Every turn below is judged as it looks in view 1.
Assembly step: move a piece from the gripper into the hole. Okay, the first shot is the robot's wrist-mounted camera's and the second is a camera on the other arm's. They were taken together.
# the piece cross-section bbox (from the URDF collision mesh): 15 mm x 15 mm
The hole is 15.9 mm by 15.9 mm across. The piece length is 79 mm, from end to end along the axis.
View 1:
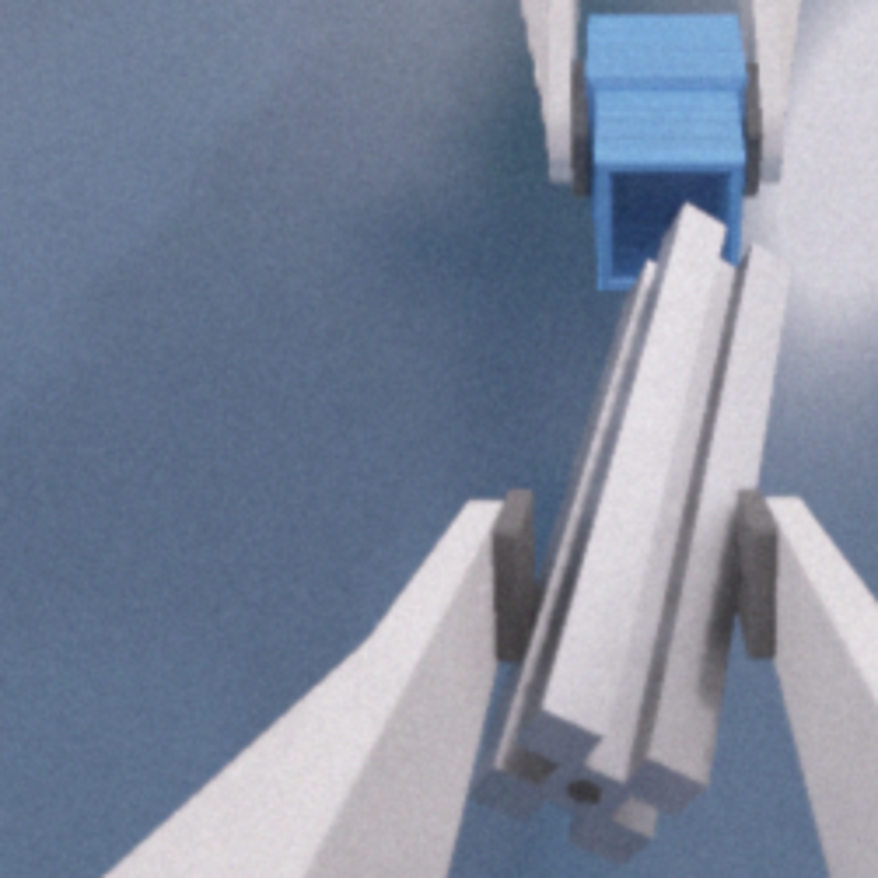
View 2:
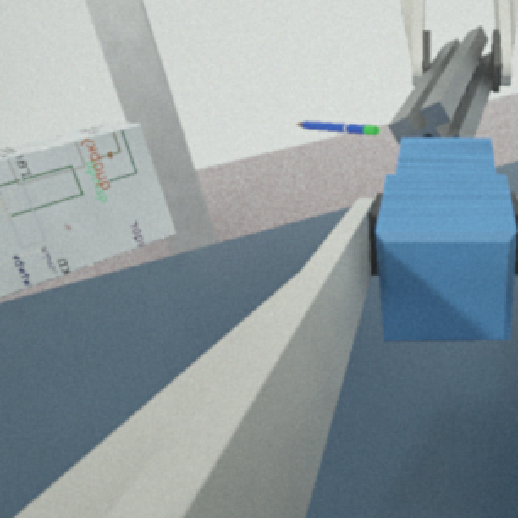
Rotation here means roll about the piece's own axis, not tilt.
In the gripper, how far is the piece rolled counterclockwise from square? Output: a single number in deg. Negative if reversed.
-29
